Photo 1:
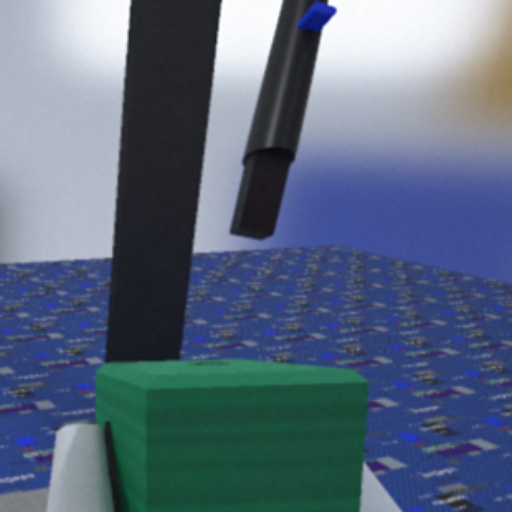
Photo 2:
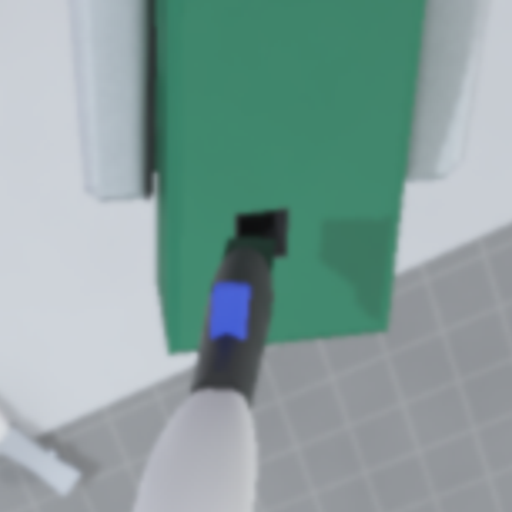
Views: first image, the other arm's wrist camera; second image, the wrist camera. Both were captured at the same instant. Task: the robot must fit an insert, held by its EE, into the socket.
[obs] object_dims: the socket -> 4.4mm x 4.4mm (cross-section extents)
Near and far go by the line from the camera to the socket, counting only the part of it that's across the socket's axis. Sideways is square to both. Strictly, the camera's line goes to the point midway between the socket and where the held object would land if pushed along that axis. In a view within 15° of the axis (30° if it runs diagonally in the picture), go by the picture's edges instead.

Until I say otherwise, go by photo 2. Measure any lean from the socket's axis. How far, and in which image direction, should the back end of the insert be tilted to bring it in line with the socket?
12° to the right

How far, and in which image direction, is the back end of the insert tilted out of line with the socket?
12° to the left

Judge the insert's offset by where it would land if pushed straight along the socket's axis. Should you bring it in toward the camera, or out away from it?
Out away from it

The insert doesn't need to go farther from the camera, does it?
Yes, it does.
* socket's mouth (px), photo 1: (210, 363)
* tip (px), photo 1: (250, 235)
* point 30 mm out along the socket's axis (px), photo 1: (216, 90)
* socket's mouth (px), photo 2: (261, 235)
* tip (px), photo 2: (250, 259)
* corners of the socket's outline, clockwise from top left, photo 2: (236, 215), (288, 209), (285, 256), (235, 261)
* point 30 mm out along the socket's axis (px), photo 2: (310, 408)
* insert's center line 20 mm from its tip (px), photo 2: (223, 387)
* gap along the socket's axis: 14.0 mm
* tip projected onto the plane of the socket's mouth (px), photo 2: (231, 189)
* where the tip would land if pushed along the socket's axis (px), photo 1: (246, 364)
